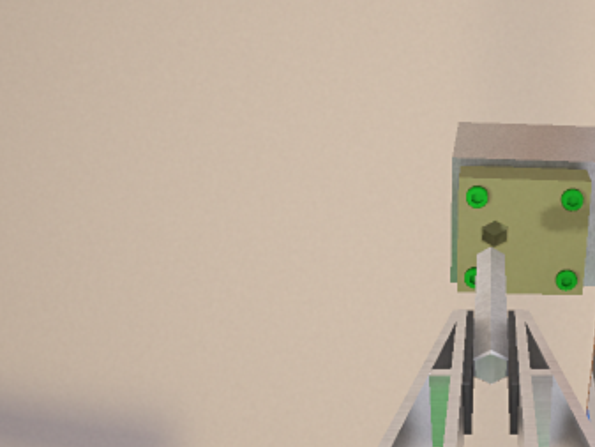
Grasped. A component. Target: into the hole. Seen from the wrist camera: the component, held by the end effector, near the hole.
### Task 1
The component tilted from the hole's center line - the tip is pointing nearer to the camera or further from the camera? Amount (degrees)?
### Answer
0 degrees
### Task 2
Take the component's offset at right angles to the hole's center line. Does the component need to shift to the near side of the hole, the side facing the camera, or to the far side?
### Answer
far
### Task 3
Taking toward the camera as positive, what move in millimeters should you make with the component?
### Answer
-4.1 mm
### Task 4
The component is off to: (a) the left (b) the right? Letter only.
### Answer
a
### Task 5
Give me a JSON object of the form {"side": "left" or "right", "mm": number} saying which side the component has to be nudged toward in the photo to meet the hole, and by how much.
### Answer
{"side": "right", "mm": 1.2}
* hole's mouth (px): [494, 234]
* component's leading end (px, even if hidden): [490, 260]
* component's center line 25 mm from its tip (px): [490, 304]
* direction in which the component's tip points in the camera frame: [0.00, -0.33, 0.94]
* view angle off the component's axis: 24 degrees
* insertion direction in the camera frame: [0.00, -0.33, 0.94]
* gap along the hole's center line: 28.4 mm
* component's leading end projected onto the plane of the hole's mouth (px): [490, 221]
